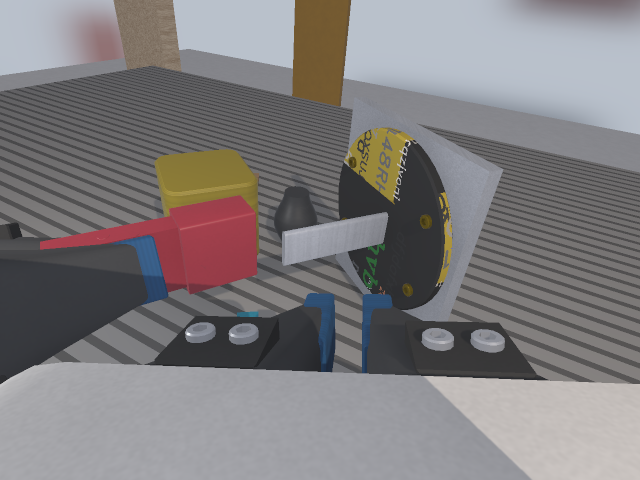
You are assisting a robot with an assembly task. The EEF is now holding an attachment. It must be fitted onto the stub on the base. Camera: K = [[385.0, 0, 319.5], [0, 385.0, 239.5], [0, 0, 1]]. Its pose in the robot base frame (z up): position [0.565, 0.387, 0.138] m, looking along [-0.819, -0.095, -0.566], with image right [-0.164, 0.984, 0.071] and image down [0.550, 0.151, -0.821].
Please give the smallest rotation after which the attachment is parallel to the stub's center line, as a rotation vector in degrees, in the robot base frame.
[0, 0, -6]

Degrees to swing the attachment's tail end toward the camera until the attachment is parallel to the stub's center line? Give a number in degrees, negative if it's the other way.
-5

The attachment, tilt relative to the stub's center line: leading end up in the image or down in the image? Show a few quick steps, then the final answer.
Leading end at x=249, y=235
20 mm back along its center line: x=192, y=249
If it were straight, that would be at x=191, y=246
The difference has a component of 3.2 px down in the image
At about 2.97 px/mm, that's 3.2 / 2.97 = 1.1 mm
Its tail end leans asin(1.1 / 20) = 3° that way, so its leading end points up in the image
Final answer: Up

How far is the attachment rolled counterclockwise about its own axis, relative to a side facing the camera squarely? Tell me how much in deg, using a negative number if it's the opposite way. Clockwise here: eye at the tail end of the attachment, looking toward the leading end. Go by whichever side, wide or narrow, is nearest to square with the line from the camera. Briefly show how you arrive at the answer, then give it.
Across its leading end, its midline runs from x=247, y=202 to x=250, y=265
Square to the camera, that would run from x=239, y=199 to x=258, y=271
So it's rolled about 35° clockwise
Final answer: -35

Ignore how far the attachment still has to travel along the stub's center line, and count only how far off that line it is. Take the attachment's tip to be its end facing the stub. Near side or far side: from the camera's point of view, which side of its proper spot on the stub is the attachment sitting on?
Near side

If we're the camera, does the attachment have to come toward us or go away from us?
away from us

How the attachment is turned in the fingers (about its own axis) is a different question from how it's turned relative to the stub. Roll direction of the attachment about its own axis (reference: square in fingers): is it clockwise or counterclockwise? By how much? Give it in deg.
26° clockwise

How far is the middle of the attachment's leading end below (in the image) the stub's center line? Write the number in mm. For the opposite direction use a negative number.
-7.4

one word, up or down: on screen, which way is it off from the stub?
up

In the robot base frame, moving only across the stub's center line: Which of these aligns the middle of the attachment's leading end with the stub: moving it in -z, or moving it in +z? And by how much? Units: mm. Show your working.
Move down in the image ≈ 7.4 mm, along [0.49, 0.34, -0.80]
Move away from the camera ≈ 4.6 mm, along [-0.66, -0.46, -0.60]
z: 7.4 × -0.8 + 4.6 × -0.6 = -8.7 mm
Final answer: 8.7 mm -z

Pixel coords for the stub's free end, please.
x=283, y=249

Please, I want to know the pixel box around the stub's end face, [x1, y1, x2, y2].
[281, 230, 285, 267]

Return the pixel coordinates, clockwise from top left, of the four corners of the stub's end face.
x=282, y=230, x=285, y=234, x=284, y=267, x=281, y=262

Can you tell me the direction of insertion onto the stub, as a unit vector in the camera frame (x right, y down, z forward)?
[0.90, -0.19, 0.39]

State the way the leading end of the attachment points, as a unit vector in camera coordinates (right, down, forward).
[0.85, -0.23, 0.46]

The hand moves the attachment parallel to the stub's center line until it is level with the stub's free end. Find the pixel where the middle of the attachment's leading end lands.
x=283, y=229
